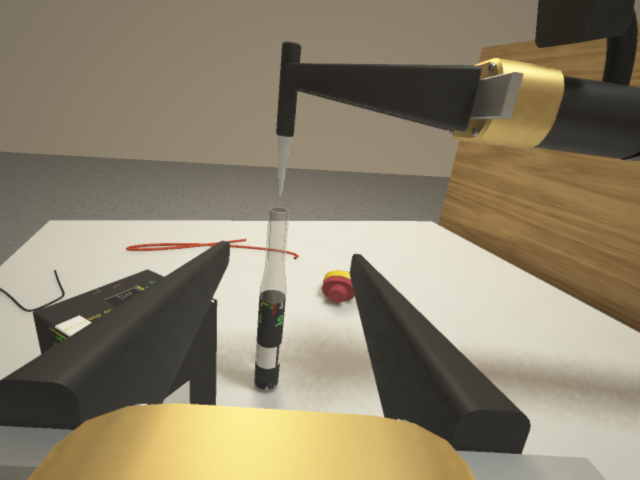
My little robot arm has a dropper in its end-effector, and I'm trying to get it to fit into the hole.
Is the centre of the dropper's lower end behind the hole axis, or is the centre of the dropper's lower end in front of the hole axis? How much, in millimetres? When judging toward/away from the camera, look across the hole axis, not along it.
Unclear from this view: somewhere between 6.0 mm in front and 4.0 mm behind. I'd look again from closer, or from another side.
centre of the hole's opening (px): (279, 209)
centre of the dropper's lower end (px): (280, 195)
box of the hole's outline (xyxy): [271, 207, 286, 212]
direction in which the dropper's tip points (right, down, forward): [-0.11, 0.93, 0.35]
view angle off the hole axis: 74°
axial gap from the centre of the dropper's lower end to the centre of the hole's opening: 10.1 mm
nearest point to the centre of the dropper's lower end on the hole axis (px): (280, 195)
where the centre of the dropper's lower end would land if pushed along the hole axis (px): (279, 209)
